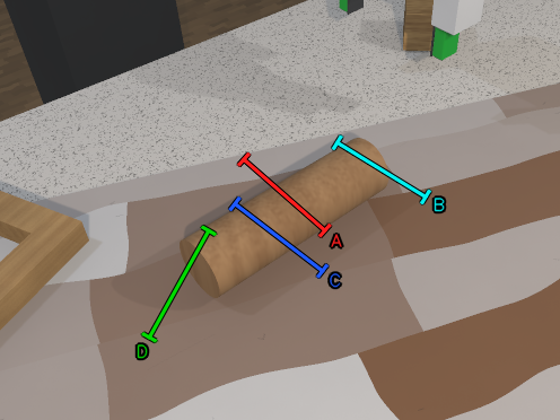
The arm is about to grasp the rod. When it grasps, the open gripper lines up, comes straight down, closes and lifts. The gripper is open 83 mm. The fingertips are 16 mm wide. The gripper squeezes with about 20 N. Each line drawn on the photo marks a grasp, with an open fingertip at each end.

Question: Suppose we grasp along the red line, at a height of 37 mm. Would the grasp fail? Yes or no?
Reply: Yes
